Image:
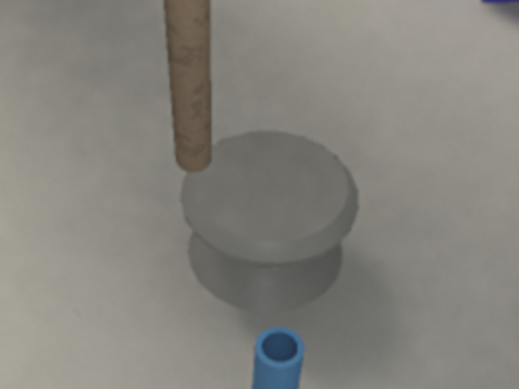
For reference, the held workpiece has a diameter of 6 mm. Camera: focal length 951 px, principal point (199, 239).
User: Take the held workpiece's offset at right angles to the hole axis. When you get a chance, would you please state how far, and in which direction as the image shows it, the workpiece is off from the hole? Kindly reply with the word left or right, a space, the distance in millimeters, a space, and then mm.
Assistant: left 17 mm
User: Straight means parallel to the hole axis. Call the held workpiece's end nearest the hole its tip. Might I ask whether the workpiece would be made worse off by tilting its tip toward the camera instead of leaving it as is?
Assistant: No
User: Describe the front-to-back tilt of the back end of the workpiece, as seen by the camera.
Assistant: Leaning toward the camera
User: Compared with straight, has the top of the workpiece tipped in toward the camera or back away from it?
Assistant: It has tipped 14 degrees in toward the camera.
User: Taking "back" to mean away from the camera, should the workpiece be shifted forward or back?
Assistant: forward
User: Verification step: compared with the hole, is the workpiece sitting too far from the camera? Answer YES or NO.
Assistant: YES
